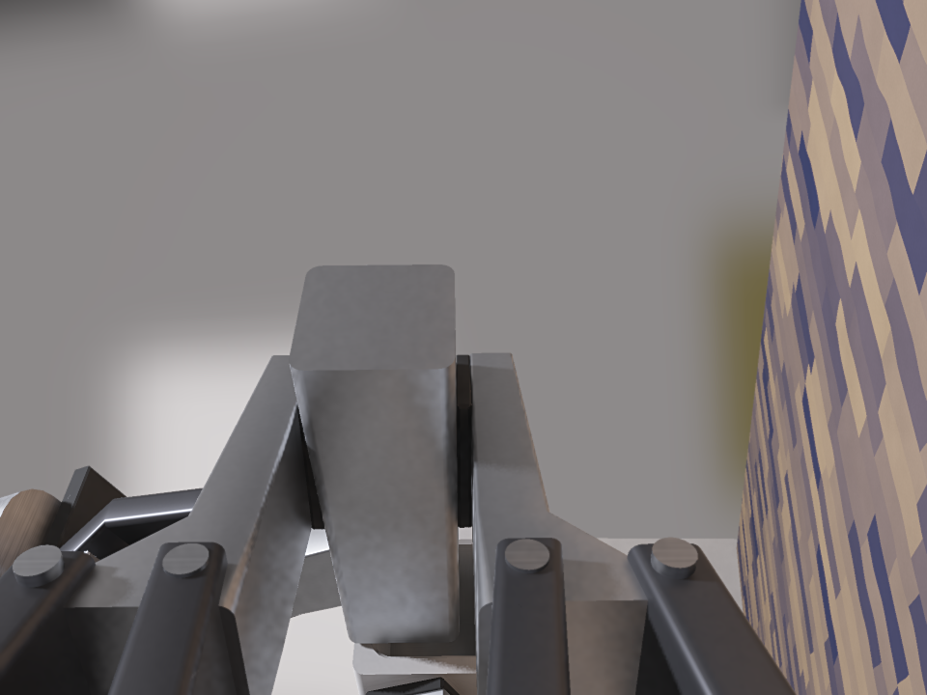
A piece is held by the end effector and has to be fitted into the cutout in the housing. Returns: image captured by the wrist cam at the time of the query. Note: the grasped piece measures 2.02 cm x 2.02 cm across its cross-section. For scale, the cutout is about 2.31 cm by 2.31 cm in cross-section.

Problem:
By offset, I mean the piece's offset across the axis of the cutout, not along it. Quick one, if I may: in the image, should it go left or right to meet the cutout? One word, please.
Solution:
right
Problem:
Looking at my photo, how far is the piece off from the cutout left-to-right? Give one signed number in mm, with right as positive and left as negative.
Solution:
-6 mm
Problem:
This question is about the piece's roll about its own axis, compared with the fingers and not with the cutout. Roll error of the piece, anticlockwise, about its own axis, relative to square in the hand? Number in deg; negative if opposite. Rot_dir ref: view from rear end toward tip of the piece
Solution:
0
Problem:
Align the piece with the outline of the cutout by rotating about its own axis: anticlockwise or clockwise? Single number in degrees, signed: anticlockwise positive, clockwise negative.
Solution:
0
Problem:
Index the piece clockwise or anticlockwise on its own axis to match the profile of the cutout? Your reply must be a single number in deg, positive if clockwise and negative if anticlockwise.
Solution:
0
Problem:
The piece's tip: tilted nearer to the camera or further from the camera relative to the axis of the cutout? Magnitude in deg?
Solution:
0 degrees
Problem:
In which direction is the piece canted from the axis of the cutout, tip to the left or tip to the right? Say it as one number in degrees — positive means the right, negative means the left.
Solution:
0
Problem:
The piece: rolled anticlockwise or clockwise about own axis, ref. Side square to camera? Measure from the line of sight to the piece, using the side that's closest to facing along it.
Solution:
Clockwise
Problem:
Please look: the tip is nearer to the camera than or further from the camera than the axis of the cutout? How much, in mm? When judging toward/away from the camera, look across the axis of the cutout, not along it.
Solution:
Further, 1 mm
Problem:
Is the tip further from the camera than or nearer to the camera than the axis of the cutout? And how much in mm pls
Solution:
Further, 1 mm
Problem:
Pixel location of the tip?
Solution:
(405, 591)
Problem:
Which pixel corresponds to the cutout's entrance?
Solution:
(437, 595)
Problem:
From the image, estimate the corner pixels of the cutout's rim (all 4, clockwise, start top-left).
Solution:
(380, 543), (496, 541), (501, 653), (372, 655)
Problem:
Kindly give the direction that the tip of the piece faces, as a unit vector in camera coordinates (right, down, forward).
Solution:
[0.00, 0.72, 0.69]
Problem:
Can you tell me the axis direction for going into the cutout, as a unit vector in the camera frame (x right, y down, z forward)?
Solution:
[0.00, 0.72, 0.69]
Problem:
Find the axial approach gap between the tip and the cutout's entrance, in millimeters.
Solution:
1 mm
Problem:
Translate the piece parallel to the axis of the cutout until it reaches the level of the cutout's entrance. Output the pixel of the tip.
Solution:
(405, 594)
